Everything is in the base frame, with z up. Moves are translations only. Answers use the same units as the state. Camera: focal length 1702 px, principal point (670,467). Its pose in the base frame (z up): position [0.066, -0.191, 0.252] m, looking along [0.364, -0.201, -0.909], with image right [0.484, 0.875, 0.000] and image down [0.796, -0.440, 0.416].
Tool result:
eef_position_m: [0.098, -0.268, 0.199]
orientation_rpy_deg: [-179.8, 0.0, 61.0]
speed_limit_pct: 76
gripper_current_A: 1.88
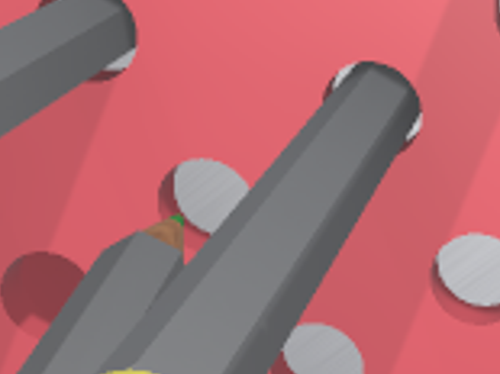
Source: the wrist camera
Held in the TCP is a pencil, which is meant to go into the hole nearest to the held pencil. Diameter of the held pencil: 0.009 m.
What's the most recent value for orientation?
[-179.8, 0.0, 61.0]
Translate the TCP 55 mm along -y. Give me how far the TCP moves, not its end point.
[0.000, -0.055, 0.000]
